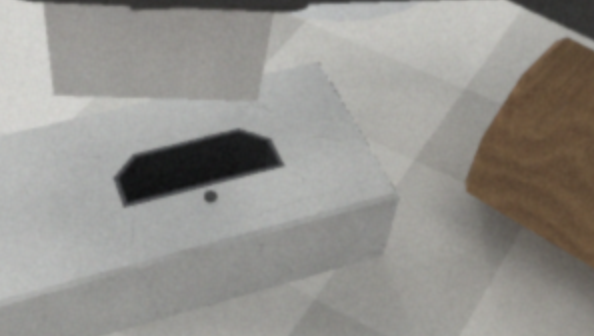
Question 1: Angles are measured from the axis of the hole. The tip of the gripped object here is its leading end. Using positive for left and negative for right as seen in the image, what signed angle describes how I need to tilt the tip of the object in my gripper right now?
-6°
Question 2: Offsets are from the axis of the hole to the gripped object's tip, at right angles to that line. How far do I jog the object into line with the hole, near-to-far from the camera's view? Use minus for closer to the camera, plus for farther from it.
+8.8 mm
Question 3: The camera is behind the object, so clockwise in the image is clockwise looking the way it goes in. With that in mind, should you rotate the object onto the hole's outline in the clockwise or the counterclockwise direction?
Rotate it in the counterclockwise direction.
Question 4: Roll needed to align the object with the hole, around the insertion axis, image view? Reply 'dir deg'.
ccw 15
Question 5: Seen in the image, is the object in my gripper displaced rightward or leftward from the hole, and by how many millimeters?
Leftward, 4.3 mm
